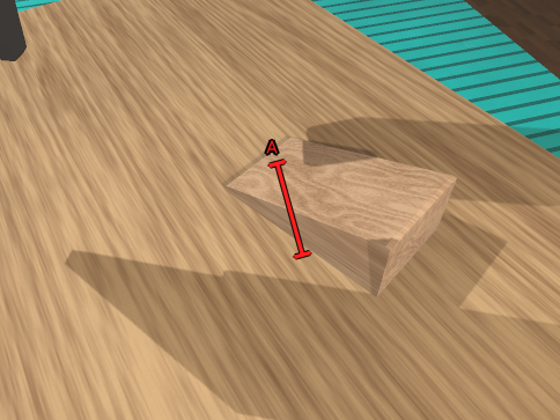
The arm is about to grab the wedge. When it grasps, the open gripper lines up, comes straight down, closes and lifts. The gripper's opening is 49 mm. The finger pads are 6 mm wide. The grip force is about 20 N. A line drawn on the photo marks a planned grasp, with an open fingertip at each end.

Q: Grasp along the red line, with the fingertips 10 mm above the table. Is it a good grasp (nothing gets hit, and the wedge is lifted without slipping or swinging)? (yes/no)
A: no
